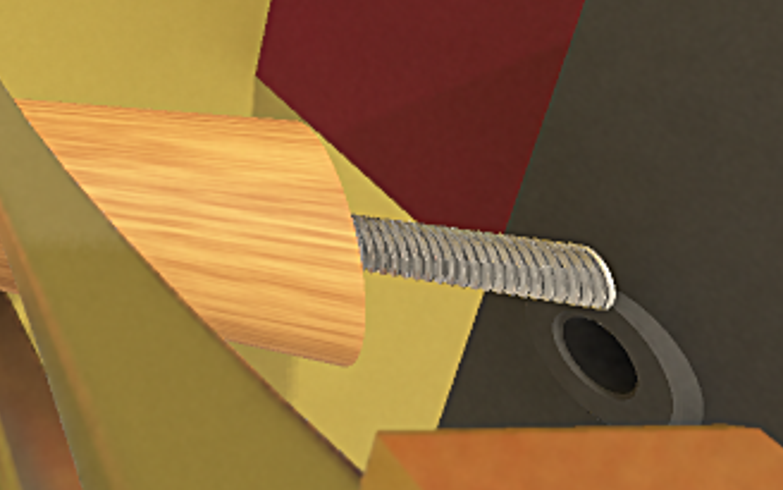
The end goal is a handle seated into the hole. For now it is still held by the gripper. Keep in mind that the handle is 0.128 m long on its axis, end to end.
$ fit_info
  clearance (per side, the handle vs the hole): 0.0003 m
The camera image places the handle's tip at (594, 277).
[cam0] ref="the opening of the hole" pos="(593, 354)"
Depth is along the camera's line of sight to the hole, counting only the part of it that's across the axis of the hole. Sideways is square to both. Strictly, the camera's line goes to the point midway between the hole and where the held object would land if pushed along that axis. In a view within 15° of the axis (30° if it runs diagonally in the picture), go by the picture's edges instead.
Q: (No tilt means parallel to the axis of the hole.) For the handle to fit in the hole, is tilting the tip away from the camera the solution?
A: Yes
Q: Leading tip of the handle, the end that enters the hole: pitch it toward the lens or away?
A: Away
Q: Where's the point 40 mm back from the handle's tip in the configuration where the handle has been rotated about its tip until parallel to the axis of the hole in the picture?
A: (202, 282)
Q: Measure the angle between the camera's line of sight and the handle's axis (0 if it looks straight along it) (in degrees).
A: 64°
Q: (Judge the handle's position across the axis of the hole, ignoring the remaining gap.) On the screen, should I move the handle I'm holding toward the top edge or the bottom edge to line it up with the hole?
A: bottom
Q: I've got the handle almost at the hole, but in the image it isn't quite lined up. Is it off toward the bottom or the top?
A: top
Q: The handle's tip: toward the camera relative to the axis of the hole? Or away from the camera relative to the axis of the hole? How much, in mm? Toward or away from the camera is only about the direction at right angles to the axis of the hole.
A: Toward, 7.5 mm
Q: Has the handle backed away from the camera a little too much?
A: No
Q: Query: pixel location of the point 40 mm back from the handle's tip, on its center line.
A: (150, 211)
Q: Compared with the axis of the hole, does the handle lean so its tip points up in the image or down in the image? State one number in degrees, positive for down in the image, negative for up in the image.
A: 11
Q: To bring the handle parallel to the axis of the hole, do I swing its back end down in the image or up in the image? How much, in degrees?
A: Down, 11°
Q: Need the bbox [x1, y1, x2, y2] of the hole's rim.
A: [558, 316, 631, 394]
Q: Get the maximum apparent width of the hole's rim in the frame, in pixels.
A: 96 px
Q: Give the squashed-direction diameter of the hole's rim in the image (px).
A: 46 px
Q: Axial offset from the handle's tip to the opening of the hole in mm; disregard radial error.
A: 2.1 mm
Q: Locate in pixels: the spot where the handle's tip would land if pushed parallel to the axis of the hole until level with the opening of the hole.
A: (615, 277)
